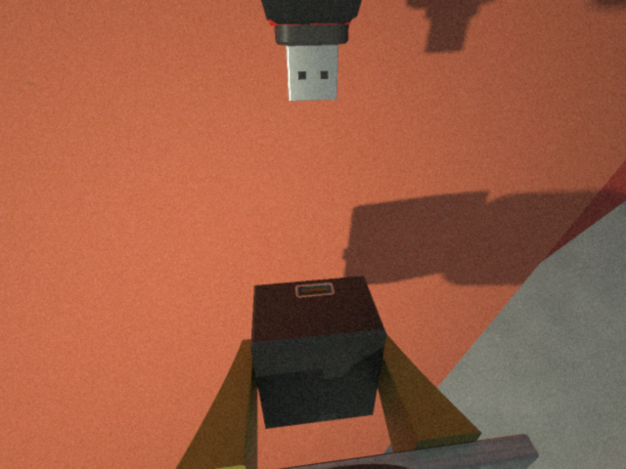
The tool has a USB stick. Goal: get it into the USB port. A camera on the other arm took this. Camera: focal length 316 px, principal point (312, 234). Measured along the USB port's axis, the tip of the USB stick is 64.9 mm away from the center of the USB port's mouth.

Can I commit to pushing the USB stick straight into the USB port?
Yes. It's lined up and straight, so slide it straight in.
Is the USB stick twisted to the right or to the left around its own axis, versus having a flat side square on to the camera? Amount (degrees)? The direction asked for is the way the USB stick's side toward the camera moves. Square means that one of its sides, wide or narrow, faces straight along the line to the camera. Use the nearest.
Right, 7°
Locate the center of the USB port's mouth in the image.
(314, 289)
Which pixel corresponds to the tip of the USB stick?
(312, 99)
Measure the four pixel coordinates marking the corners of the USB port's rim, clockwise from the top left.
(297, 286), (330, 283), (332, 293), (298, 296)
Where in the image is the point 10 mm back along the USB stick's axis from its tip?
(311, 54)
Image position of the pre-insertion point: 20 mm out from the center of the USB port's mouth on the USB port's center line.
(314, 244)
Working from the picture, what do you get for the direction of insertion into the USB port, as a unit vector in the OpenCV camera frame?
[0.01, 0.84, 0.54]
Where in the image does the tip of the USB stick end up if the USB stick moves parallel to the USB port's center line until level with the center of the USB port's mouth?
(314, 289)
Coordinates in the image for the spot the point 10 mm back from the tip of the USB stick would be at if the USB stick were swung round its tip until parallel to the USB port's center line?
(311, 54)
